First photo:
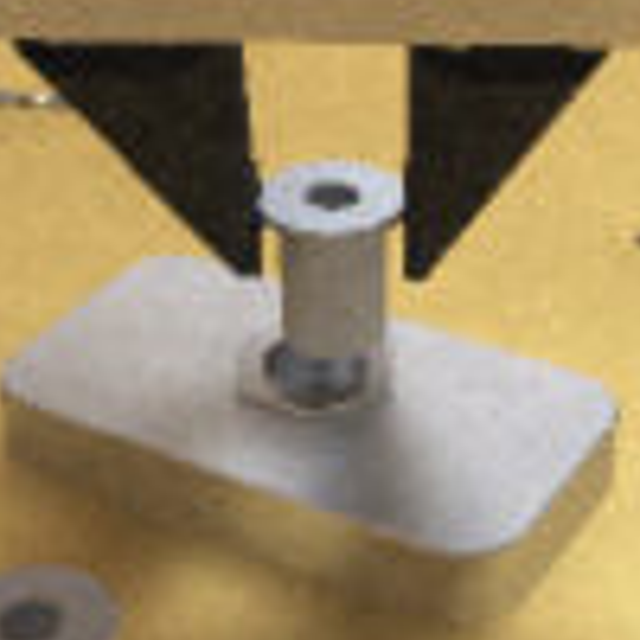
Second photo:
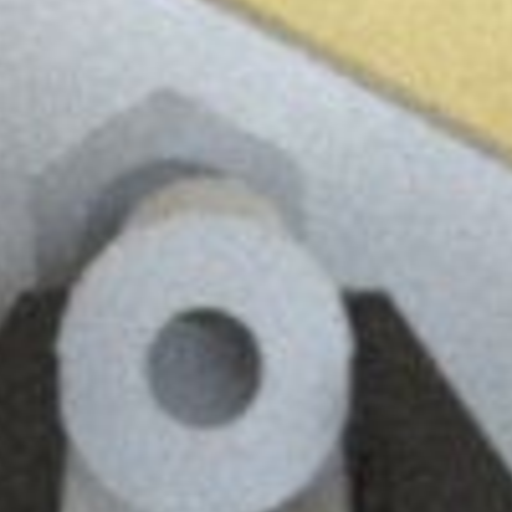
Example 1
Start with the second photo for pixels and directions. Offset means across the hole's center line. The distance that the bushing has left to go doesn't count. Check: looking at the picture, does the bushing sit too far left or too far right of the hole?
Too far right
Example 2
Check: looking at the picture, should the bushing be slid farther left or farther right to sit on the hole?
Farther left
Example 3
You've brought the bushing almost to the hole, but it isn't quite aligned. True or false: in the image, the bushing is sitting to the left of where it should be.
False
